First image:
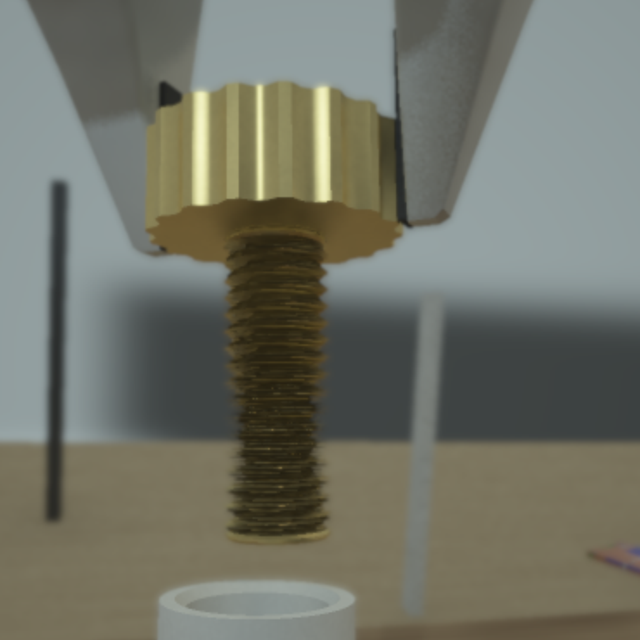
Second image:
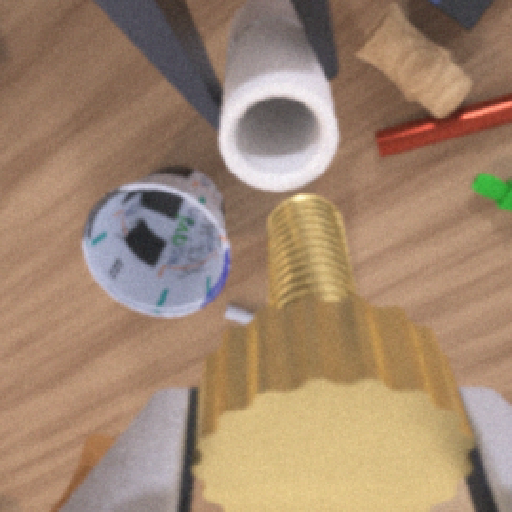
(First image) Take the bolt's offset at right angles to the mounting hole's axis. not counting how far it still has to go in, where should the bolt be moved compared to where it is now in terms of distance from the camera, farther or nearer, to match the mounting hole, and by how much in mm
nearer, 17.7 mm
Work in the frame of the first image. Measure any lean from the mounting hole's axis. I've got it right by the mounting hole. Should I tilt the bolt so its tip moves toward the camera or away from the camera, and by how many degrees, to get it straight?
Tip toward the camera, 2°
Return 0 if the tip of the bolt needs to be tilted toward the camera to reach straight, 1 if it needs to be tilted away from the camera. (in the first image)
0
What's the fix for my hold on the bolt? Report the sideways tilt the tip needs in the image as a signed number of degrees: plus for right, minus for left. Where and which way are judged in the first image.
-2°
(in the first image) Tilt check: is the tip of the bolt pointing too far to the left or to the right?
right
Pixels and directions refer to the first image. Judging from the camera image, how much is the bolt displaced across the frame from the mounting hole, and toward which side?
2.5 mm toward the right
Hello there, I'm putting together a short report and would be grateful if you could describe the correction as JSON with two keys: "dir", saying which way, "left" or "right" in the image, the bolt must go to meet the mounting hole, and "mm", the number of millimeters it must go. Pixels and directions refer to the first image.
{"dir": "left", "mm": 2.5}
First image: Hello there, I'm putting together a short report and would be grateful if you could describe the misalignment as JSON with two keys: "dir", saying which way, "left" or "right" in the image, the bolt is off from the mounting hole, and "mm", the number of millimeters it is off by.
{"dir": "right", "mm": 2.5}
